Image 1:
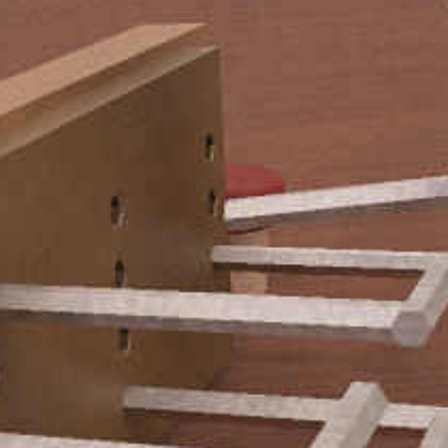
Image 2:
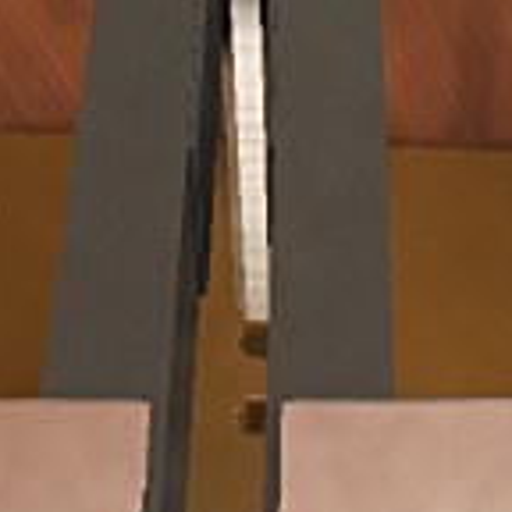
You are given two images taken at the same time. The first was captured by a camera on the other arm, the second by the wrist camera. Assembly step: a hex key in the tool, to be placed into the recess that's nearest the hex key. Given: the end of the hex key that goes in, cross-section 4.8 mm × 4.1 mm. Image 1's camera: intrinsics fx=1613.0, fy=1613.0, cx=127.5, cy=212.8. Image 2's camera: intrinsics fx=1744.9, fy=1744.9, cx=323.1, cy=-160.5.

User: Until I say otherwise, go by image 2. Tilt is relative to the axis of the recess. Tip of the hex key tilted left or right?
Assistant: Right
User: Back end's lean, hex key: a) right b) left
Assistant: b
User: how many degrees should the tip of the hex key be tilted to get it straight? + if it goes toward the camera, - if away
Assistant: +6.8°
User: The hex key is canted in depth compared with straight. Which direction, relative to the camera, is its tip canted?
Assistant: Away from the camera
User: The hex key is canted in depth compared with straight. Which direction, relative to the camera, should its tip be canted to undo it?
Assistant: Toward the camera
